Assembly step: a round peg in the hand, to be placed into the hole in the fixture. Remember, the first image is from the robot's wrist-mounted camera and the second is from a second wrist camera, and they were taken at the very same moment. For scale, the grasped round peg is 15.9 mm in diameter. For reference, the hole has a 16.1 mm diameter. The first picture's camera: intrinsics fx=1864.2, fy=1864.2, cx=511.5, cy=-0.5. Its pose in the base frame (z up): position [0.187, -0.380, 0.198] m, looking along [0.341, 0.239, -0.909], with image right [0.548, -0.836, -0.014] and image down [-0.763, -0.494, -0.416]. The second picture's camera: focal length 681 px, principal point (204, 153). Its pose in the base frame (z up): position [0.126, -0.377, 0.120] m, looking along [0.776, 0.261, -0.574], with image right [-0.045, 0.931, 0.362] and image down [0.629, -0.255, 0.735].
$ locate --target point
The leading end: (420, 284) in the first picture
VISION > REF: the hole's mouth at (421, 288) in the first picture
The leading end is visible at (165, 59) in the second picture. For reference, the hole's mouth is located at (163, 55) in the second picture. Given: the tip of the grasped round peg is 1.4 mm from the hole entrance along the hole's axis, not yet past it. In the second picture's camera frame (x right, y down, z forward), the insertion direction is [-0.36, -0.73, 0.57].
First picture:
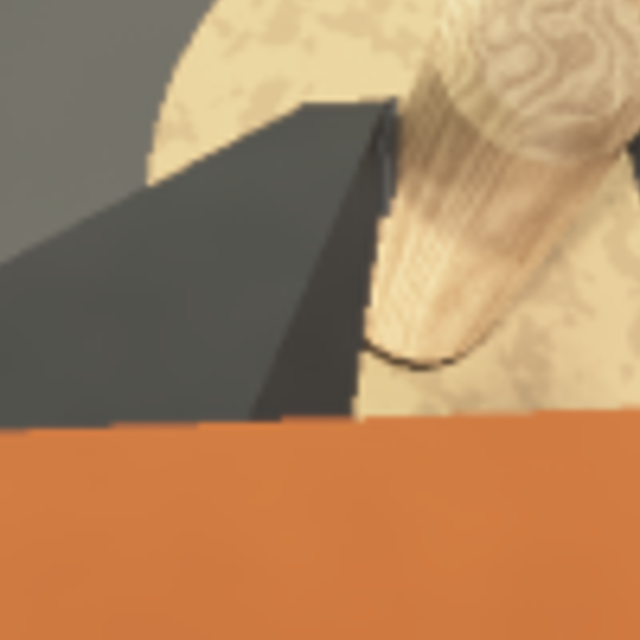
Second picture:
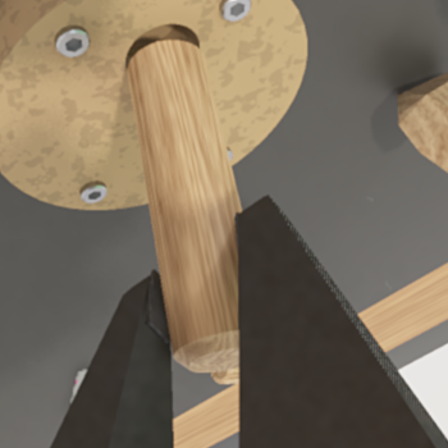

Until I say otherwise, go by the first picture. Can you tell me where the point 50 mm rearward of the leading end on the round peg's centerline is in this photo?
(523, 103)
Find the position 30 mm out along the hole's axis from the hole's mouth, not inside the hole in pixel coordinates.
(400, 187)
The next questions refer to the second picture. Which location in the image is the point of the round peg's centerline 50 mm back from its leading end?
(211, 288)
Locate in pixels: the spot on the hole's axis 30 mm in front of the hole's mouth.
(217, 164)
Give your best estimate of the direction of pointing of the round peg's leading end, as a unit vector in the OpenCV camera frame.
[-0.18, -0.83, 0.53]
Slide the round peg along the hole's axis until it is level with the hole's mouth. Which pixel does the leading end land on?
(162, 55)
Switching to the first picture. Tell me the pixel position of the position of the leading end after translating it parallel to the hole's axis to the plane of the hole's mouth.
(421, 288)
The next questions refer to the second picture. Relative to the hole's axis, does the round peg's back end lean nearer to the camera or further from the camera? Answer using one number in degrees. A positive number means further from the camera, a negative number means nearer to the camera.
2
